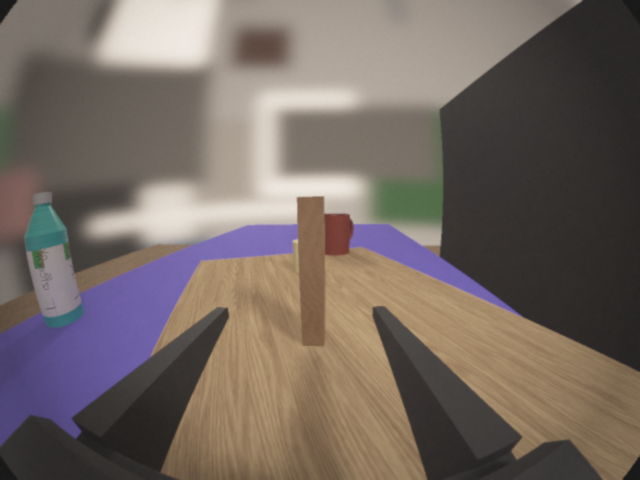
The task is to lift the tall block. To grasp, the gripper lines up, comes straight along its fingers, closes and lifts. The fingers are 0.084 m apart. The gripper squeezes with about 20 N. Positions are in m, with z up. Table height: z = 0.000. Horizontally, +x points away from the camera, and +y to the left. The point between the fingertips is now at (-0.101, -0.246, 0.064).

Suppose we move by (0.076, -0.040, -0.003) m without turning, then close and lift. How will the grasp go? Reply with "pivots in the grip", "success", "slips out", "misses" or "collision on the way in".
collision on the way in

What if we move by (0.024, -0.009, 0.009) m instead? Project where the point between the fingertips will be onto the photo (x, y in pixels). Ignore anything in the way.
(315, 284)

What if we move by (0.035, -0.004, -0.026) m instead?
(309, 321)

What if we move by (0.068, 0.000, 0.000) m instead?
(305, 274)

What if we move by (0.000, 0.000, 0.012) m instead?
(298, 293)

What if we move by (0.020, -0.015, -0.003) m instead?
(325, 302)

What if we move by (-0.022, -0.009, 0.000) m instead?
(313, 334)

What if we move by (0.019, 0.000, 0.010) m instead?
(300, 285)

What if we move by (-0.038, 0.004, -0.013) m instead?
(285, 375)
